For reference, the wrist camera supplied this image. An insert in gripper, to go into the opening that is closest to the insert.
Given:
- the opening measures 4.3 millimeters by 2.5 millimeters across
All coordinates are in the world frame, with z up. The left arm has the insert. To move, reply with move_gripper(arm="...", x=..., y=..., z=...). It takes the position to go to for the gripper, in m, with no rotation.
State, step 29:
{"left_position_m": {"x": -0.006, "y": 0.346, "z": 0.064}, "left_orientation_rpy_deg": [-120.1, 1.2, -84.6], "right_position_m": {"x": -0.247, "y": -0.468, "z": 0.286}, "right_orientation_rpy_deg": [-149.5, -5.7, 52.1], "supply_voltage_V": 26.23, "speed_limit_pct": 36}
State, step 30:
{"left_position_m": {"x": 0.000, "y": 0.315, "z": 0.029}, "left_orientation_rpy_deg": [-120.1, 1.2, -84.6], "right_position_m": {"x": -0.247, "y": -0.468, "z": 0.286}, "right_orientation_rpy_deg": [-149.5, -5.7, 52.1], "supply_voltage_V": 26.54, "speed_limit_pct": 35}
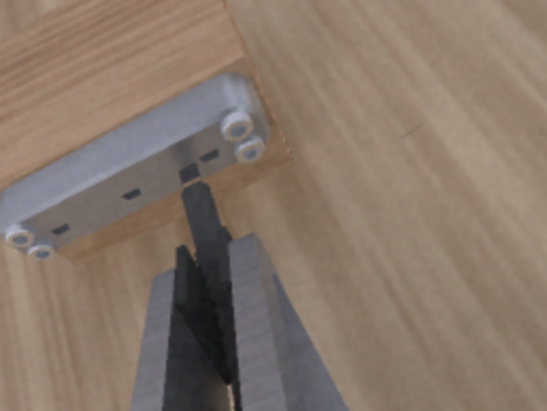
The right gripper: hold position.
move_gripper(arm="right", x=-0.247, y=-0.468, z=0.286)
